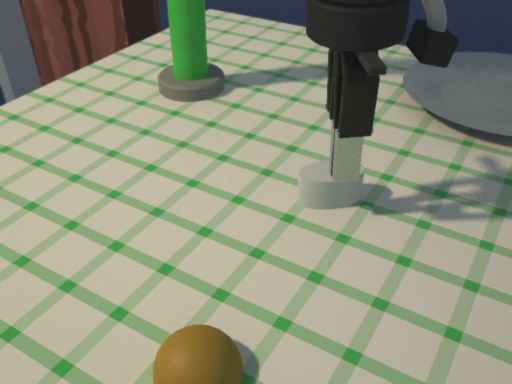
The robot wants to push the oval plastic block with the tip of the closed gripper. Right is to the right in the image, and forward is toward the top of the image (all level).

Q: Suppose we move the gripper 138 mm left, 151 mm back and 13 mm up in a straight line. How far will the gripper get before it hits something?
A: All the way
